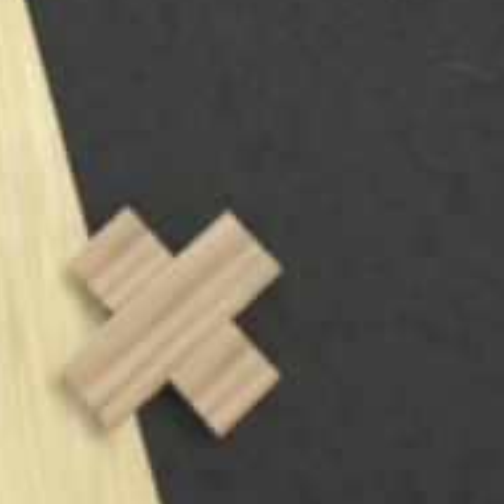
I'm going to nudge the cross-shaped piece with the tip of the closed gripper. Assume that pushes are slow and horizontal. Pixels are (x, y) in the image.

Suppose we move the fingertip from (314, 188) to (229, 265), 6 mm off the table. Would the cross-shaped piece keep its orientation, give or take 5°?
Yes
